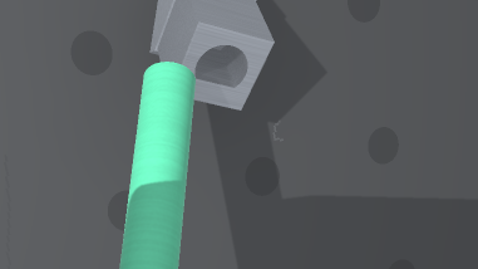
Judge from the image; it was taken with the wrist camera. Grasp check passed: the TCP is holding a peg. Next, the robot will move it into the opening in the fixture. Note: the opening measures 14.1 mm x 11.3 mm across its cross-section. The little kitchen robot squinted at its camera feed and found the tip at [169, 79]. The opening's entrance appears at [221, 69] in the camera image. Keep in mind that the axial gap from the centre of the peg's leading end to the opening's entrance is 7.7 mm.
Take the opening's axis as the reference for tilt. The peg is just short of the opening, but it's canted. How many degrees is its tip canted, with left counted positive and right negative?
-18°
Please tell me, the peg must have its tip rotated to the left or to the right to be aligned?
To the left.
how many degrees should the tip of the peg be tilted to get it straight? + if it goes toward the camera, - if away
-14°
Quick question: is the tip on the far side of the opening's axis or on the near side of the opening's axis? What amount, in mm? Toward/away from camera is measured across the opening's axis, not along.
7.6 mm to the near side
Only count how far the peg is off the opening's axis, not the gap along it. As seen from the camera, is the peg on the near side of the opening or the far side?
near
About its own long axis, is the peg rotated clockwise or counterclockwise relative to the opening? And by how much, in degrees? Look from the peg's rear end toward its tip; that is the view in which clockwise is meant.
2° counterclockwise
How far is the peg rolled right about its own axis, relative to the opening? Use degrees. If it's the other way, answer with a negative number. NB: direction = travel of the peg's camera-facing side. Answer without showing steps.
-2
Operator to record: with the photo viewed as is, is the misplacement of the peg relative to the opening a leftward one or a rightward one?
Leftward
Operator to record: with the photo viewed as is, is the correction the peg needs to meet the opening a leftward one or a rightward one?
Rightward
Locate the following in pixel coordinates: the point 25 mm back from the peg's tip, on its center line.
[160, 165]
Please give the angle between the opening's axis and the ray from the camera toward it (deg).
35
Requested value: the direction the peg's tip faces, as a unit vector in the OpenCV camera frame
[0.09, -0.92, 0.38]
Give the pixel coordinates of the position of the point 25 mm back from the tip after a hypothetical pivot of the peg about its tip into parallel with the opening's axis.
[186, 141]
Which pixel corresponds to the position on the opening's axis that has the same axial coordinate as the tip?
[227, 86]
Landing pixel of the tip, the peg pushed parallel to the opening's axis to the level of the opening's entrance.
[165, 62]
